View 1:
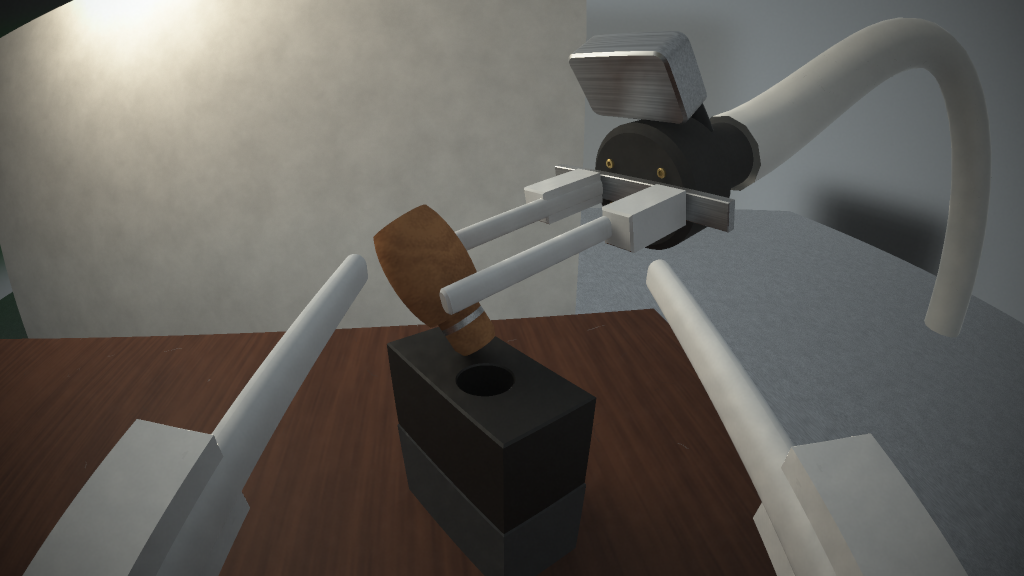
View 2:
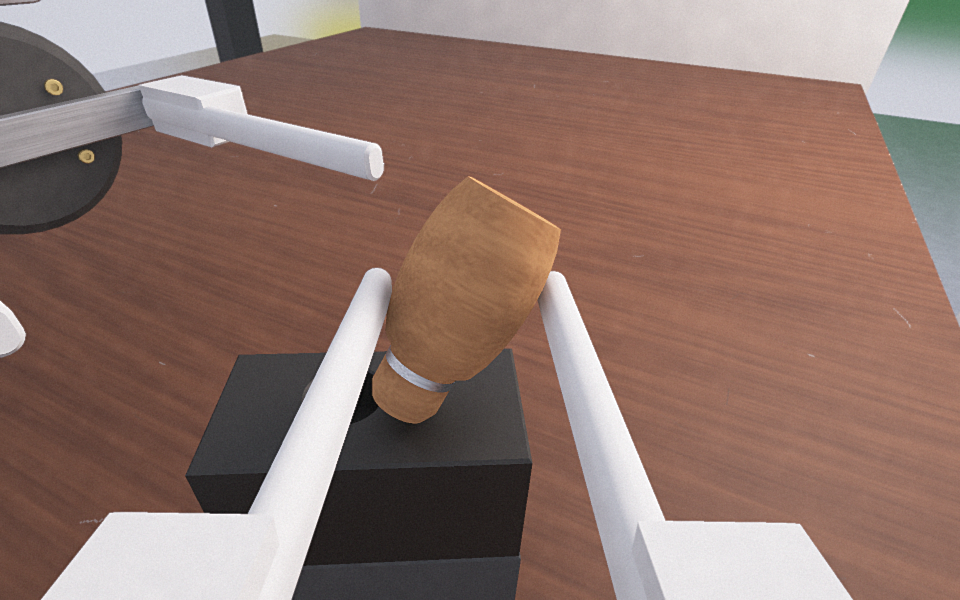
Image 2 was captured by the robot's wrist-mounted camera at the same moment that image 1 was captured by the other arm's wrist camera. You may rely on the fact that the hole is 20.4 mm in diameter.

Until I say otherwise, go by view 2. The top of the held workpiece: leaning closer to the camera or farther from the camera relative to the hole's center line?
Farther

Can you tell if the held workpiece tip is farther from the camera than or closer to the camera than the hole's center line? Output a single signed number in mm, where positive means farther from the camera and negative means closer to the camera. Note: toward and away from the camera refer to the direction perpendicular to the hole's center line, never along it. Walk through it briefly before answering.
View 2: tip at (399, 404), hole at (344, 393)
View 1: tip at (479, 345), hole at (485, 378)
Let g be the gap along the axis, d the offset away from view 2's camera, and s the offset to the right in view 2
s ≈ 13.4 mm
In view 2 it looks -5.3 mm out along the axis: 0.71 g + 0.71 d - 0.05 s = -5.3
In view 1 it looks 13.1 mm out along the axis: 0.83 g - 0.4 d + 0.38 s = 13.1
Solving: g = 4.4 mm, d = -10.9 mm
Answer: -10.9

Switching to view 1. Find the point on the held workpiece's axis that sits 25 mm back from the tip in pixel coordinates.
(443, 290)

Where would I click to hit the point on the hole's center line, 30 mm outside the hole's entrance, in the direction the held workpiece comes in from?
(483, 302)

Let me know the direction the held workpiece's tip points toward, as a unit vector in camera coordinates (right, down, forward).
[0.53, 0.84, 0.13]

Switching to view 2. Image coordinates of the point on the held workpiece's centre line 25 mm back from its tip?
(447, 319)

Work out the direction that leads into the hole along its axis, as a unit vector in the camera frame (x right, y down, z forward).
[-0.02, 0.80, 0.60]

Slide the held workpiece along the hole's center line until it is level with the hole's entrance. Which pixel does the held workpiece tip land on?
(400, 415)

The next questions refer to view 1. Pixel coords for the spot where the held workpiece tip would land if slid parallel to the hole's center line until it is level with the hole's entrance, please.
(479, 354)

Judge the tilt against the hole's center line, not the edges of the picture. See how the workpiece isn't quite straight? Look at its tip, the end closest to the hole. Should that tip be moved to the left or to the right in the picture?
Left

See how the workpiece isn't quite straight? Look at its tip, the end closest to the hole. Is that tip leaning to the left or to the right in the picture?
Right
